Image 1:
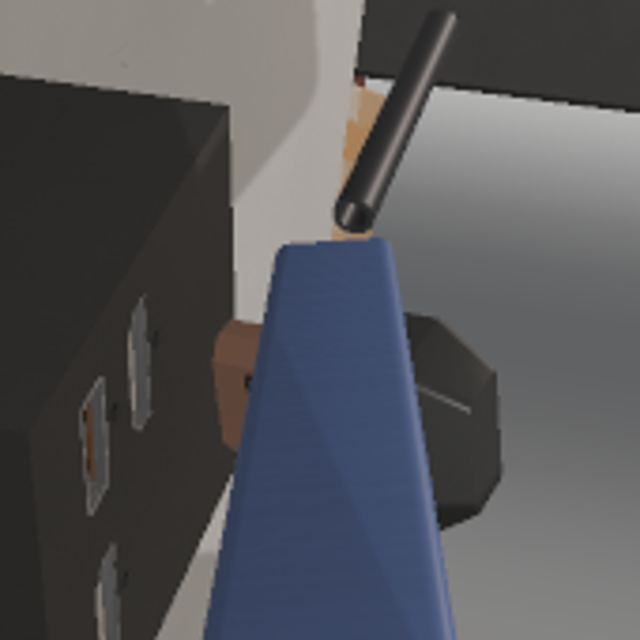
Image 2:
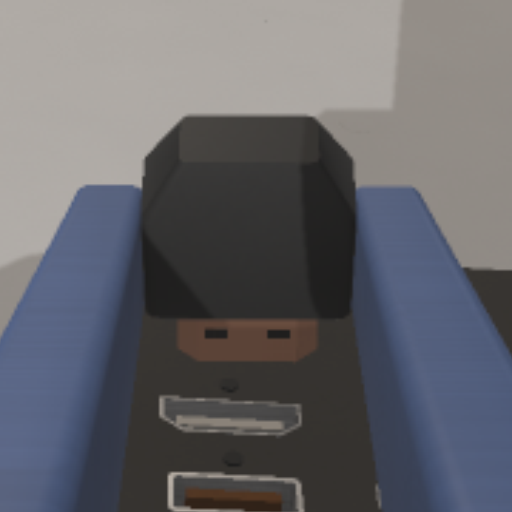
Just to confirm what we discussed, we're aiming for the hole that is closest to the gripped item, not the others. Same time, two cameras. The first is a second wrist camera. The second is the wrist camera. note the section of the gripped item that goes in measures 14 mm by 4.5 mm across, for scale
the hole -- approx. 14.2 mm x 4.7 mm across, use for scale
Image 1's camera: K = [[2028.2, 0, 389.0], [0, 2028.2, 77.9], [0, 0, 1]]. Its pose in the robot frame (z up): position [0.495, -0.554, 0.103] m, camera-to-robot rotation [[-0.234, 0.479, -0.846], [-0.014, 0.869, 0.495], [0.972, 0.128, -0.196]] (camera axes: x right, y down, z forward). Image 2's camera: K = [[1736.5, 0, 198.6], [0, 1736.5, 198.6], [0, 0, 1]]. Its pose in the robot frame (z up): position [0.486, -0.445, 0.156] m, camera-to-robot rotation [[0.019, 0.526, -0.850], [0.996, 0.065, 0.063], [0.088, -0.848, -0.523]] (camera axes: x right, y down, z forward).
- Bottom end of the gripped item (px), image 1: [226, 390]
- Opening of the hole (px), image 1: [138, 369]
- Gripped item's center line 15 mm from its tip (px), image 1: [364, 418]
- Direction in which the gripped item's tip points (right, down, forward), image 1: [-0.91, -0.12, 0.39]
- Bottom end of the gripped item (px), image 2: [247, 347]
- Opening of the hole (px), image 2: [230, 416]
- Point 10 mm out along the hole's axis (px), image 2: [240, 339]
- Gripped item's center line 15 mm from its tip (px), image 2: [248, 239]
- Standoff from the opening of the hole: 9.1 mm
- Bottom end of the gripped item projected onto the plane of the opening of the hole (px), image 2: [238, 417]
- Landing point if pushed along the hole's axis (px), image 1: [139, 375]
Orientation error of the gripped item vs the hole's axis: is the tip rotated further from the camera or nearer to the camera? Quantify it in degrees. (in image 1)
12° further
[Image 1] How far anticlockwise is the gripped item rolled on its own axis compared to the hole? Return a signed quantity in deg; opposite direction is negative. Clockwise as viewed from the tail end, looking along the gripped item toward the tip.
-2
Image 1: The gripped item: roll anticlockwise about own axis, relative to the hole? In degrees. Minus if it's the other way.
-2
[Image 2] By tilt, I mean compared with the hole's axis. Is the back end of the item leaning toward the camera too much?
Yes
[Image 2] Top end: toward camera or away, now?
toward
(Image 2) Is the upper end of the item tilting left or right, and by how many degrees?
Left, 5 degrees
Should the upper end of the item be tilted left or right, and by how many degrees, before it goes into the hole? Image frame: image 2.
Right, 5 degrees
